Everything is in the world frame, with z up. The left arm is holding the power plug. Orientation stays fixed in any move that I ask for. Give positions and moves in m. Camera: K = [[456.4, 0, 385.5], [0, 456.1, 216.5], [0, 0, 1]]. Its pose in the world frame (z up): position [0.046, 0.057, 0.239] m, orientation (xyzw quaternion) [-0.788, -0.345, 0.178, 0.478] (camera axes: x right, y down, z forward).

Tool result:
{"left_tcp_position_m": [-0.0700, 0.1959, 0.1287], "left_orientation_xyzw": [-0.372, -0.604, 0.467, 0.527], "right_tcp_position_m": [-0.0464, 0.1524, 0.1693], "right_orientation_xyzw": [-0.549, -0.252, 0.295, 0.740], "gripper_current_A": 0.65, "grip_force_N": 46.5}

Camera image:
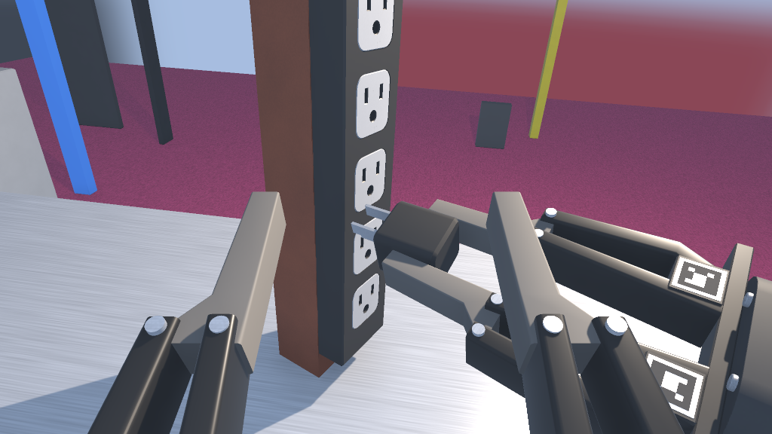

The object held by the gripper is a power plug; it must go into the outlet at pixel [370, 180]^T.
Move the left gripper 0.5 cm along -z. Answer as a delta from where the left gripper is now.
[0.0000, 0.0000, -0.0050]
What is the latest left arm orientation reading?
[-0.372, -0.604, 0.467, 0.527]
